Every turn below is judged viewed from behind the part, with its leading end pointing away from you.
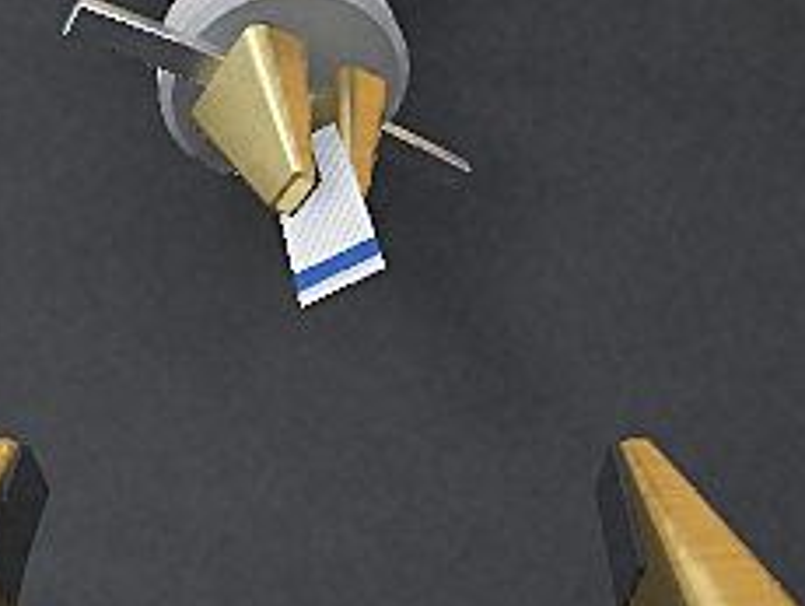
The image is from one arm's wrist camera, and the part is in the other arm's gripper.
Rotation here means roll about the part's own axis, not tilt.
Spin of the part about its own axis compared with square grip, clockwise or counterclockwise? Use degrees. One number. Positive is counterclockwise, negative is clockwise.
30
